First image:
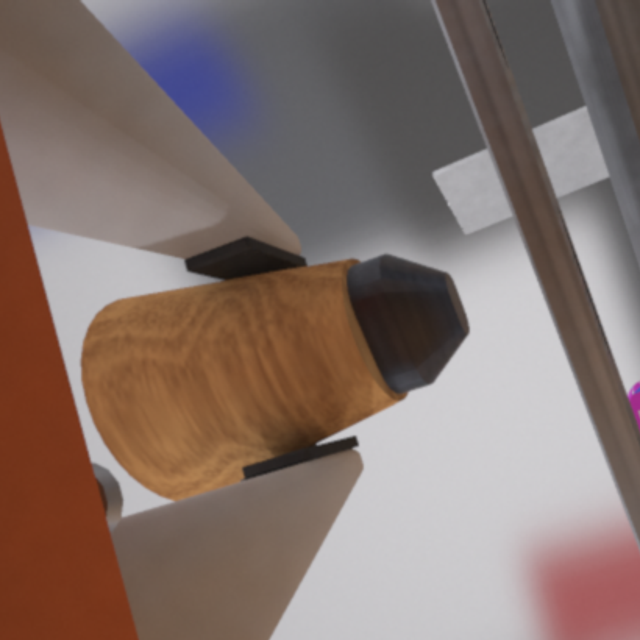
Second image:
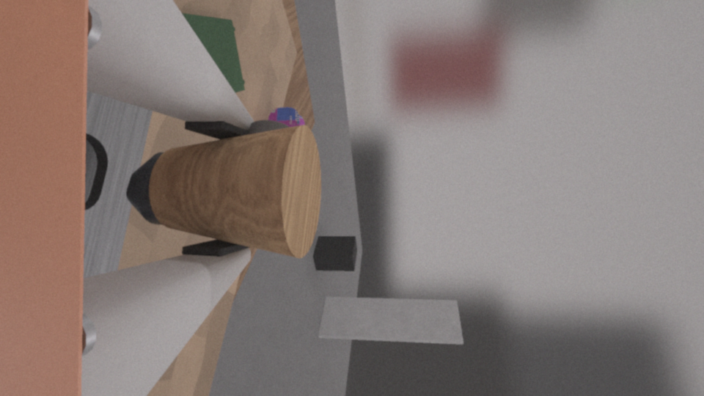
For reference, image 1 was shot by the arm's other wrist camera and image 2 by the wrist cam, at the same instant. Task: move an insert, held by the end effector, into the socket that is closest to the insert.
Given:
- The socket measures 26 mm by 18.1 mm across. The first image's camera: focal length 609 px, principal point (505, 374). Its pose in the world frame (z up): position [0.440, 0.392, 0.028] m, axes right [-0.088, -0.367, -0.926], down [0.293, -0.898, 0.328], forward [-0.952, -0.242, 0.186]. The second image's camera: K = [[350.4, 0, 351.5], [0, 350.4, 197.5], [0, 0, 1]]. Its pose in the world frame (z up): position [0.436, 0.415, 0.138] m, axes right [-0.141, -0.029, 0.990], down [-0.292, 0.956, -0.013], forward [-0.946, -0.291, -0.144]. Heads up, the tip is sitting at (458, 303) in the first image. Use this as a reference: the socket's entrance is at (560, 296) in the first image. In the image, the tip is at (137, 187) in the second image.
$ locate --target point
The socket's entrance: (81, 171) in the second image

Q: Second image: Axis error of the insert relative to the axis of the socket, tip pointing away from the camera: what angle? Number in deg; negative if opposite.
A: +2
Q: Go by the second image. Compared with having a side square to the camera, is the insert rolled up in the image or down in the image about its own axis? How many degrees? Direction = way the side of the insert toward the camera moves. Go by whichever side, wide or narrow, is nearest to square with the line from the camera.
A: Up, 20°
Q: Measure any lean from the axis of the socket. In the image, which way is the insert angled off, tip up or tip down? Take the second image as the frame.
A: Tip up
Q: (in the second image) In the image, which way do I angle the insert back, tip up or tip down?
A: Tip down
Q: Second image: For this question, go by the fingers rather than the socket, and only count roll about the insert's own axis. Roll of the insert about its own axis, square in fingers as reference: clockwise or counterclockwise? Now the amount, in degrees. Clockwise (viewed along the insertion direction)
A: Clockwise, 20°
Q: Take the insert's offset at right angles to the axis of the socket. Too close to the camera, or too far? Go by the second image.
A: Too far.
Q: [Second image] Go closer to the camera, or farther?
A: Closer.
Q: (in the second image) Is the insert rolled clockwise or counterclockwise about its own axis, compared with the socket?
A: Clockwise
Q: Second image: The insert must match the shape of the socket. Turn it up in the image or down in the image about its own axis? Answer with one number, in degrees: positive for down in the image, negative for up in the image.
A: +3
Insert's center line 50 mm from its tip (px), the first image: (207, 387)
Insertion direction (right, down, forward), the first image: [0.93, -0.33, -0.19]
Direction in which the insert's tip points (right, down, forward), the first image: [0.94, -0.29, -0.16]
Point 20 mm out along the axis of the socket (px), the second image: (137, 169)
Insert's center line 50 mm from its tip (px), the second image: (281, 190)
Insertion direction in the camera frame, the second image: [-0.99, 0.01, 0.14]
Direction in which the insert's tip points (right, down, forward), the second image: [-0.99, -0.03, 0.17]
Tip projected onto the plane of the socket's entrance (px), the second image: (91, 188)
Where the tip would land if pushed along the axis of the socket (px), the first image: (551, 267)
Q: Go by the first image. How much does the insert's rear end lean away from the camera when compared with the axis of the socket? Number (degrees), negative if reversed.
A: -1
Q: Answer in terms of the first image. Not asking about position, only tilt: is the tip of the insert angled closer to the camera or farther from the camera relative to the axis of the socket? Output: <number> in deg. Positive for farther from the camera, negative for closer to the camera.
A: +1
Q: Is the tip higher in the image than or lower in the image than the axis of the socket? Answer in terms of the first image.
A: Higher
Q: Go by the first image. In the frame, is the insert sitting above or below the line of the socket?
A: Above
